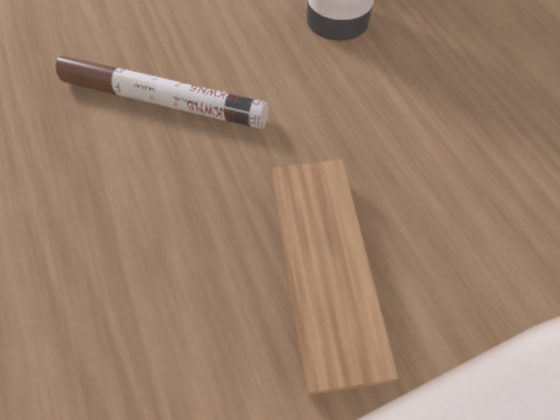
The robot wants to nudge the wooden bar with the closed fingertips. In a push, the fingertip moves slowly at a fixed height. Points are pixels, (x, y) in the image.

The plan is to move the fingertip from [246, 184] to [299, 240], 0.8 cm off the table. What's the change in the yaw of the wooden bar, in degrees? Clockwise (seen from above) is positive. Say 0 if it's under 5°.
9
